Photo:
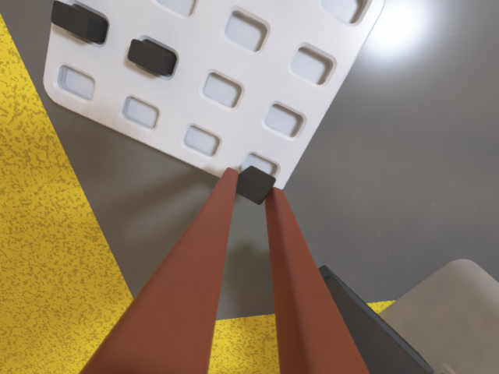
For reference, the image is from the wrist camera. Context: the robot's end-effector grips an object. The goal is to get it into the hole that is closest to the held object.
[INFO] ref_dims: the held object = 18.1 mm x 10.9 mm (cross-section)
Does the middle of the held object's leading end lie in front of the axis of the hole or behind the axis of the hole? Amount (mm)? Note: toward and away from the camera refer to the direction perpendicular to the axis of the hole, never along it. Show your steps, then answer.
Leading end at (259, 179), hole at (259, 169)
Gap along the axis ≈ 11.9 mm
Pushed straight in, it lands at (260, 172)
Its miss has a component of 3.4 px away from the viewer
Scale that way ≈ 1.5 px/mm
Offset = 3.4 / 1.5 = 2.3 mm
So: 2.3 mm behind
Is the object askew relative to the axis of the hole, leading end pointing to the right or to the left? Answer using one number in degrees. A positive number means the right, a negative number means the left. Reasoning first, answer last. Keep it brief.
Leading end at (259, 179)
20 mm back along its center line: (250, 188)
If it were straight, that would be at (258, 192)
The difference has a component of 8.2 px to the left
At about 1.9 px/mm, that's 8.2 / 1.9 = 4.3 mm
Its back end leans asin(4.3 / 20) = 12° that way, so its leading end points to the right
So: 12
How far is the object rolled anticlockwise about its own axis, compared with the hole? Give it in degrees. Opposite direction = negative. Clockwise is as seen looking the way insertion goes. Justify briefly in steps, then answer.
Across its leading end, its midline runs from (246, 172) to (273, 186)
Matched to the hole, that would run from (246, 171) to (273, 186)
So it's rolled about 1° anticlockwise
So: 1
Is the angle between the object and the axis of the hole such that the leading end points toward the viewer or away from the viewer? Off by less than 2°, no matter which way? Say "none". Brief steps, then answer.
Leading end at (259, 179)
20 mm back along its center line: (250, 188)
If it were straight, that would be at (258, 192)
The difference has a component of 3.0 px toward the viewer
At about 1.75 px/mm, that's 3.0 / 1.75 = 1.7 mm
Its back end leans asin(1.7 / 20) = 5° that way, so its leading end points away from the viewer
So: away
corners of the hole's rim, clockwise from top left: (249, 152), (279, 166), (269, 185), (239, 171)
